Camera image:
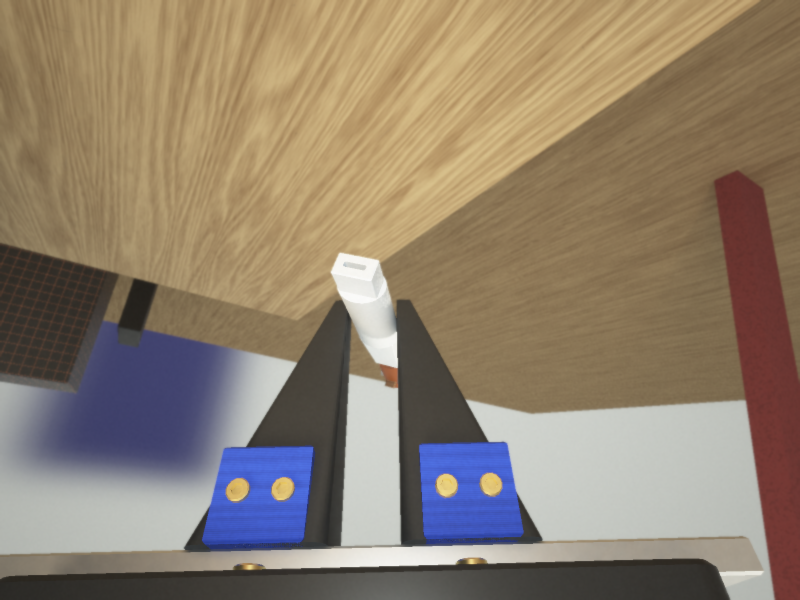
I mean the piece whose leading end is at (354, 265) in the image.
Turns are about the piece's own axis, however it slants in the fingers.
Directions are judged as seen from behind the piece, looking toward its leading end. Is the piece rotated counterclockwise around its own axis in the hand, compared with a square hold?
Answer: Yes
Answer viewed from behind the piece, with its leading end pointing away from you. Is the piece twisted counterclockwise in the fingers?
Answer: Yes
